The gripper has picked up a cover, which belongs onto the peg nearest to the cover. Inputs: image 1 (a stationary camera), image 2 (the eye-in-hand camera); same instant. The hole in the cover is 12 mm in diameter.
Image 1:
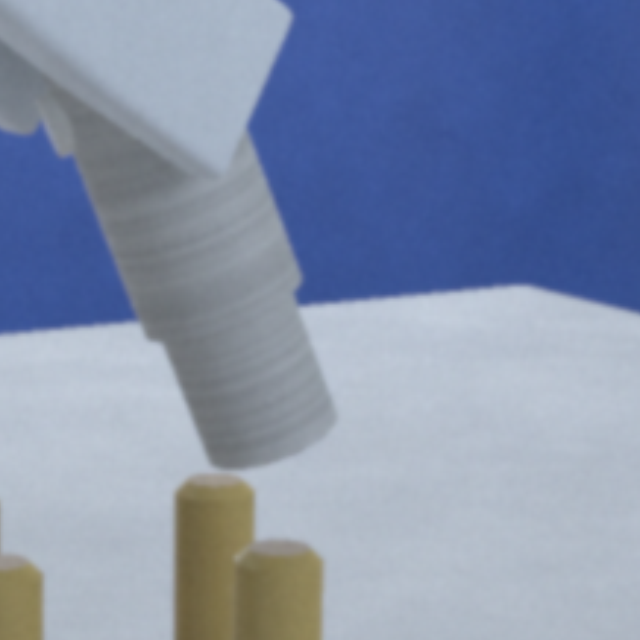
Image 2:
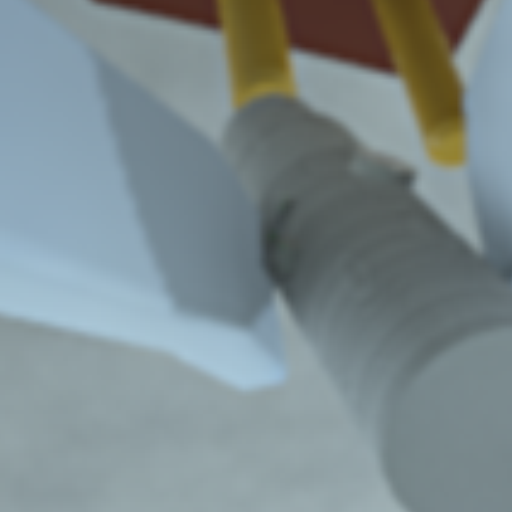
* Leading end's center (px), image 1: x=273, y=440
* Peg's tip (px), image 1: x=279, y=547
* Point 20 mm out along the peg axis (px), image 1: x=282, y=391
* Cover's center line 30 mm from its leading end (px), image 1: x=189, y=219
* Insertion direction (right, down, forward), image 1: [0.01, 0.96, 0.27]
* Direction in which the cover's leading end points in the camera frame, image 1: [0.36, 0.87, 0.33]
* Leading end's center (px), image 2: x=272, y=146
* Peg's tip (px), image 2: x=265, y=102
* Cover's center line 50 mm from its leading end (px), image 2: x=362, y=262
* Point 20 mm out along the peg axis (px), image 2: x=279, y=176
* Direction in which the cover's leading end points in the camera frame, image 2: [-0.36, -0.44, 0.82]
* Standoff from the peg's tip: 14.0 mm
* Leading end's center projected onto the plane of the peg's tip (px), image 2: x=263, y=95
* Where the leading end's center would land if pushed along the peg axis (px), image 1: x=272, y=549
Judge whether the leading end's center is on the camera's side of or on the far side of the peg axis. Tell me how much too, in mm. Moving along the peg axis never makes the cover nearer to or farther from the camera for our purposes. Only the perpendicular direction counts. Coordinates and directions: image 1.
Camera's side, 1.1 mm
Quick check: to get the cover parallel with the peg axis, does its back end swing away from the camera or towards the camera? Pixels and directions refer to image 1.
Away
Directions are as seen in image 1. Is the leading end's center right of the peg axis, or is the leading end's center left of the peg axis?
Left
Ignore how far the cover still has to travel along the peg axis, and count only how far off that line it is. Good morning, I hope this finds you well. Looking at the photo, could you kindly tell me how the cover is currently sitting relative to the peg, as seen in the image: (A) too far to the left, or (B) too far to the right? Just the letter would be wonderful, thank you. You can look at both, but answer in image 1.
A
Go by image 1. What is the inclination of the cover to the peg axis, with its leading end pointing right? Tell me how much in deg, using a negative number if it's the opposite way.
20
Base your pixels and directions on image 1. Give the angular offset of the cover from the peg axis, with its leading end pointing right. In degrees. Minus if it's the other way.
20
